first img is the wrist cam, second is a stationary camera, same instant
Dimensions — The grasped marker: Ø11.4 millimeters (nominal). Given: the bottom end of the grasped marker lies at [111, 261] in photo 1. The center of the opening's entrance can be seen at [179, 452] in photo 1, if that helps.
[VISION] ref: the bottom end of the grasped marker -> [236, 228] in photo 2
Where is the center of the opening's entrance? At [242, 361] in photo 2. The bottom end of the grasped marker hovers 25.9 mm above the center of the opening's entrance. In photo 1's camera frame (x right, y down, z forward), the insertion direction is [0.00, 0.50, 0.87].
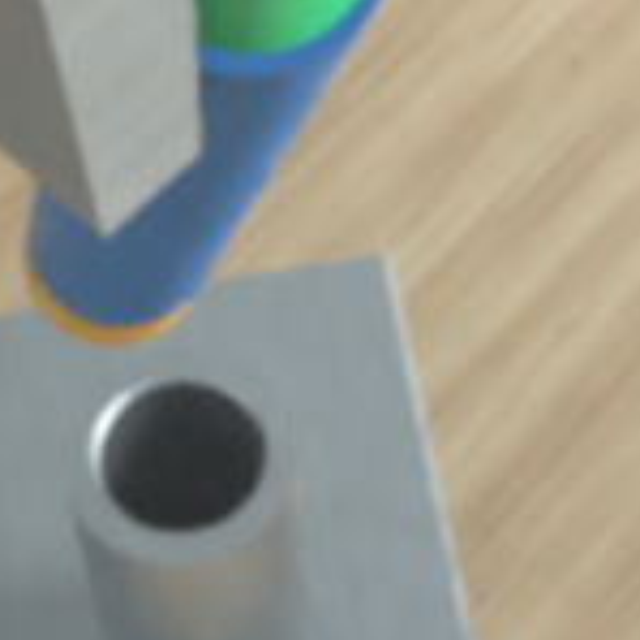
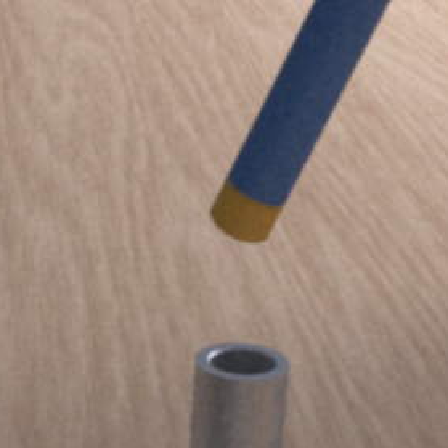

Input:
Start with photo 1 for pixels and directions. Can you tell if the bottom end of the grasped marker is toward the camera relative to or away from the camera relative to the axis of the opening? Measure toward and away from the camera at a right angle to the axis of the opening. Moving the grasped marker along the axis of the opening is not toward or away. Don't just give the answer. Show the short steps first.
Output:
Photo 1: lower end at [111, 261], opening at [179, 452]
Photo 2: lower end at [236, 228], opening at [242, 361]
Let g be the gap along the axis, d the offset away from photo 1's camera, and s the offset to the right in photo 1
s ≈ -2.5 mm
In photo 1 it looks 12.9 mm out along the axis: 0.43 g + 0.9 d + 0.01 s = 12.9
In photo 2 it looks 23.3 mm out along the axis: 0.92 g + 0.19 d + 0.34 s = 23.3
Solving: g = 25.8 mm, d = 2.0 mm
Answer: Away
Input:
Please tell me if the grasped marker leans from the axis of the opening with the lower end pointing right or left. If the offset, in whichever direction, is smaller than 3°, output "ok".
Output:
Left
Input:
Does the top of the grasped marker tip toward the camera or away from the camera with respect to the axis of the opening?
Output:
Toward
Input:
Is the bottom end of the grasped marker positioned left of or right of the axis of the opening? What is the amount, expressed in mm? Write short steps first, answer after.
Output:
Lower end at [111, 261], opening at [179, 452]
Gap along the axis ≈ 25.9 mm
Pushed straight in, it lands at [142, 435]
Its miss has a component of 33.6 px left
Scale that way ≈ 13.57 px/mm
Offset = 33.6 / 13.57 = 2.5 mm
Answer: Left, 2.5 mm
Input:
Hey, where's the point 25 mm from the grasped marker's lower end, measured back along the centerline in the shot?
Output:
[143, 179]
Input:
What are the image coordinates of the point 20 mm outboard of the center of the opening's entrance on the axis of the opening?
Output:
[160, 323]
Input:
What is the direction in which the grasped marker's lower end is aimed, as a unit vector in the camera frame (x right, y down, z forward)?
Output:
[-0.17, 0.18, 0.97]
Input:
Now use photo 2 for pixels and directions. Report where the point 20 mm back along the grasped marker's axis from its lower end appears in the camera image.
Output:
[285, 132]
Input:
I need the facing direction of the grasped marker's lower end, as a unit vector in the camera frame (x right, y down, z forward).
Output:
[-0.44, 0.80, 0.41]
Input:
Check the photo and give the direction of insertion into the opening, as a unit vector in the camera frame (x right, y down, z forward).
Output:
[-0.08, 0.93, 0.37]
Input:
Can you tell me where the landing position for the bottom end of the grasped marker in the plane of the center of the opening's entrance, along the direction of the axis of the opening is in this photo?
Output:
[226, 362]
